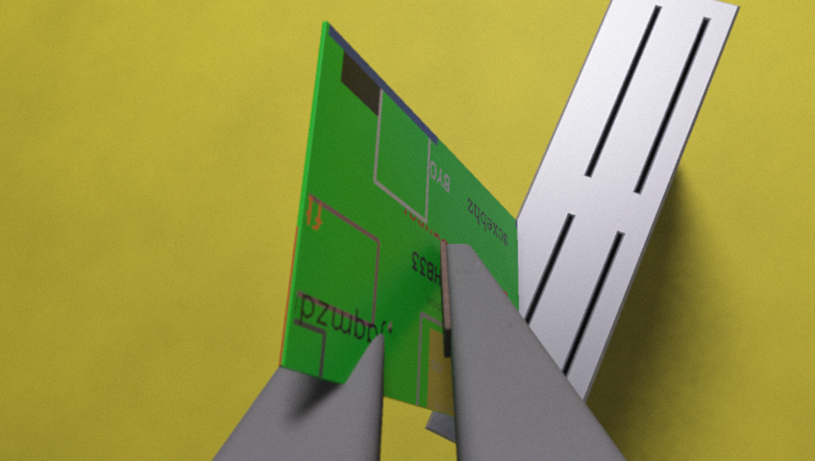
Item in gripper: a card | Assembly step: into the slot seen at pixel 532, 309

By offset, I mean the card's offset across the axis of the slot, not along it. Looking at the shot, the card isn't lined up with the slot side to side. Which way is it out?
Left
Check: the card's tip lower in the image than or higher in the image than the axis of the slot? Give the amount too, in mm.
Lower, 3.9 mm
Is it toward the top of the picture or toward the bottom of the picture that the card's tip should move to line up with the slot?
Up
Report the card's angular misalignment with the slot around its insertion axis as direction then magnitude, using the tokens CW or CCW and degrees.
CCW 25
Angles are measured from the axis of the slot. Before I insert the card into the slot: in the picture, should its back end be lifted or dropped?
Dropped
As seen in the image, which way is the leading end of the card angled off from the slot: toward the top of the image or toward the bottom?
bottom
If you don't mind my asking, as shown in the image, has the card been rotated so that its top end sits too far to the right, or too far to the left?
Its top end sits 17° too far to the left.
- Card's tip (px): x=517, y=321
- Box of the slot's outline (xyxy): [489, 218, 572, 405]
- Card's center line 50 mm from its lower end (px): x=423, y=256
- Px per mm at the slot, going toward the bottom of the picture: 3.9
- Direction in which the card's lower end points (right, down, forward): [0.49, 0.36, 0.80]
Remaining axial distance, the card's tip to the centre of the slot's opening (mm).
Hard to tell from nearly end-on: probably 0 to 16 mm. A look from the side would help.
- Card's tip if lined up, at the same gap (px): x=531, y=305
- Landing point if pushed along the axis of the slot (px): x=518, y=324
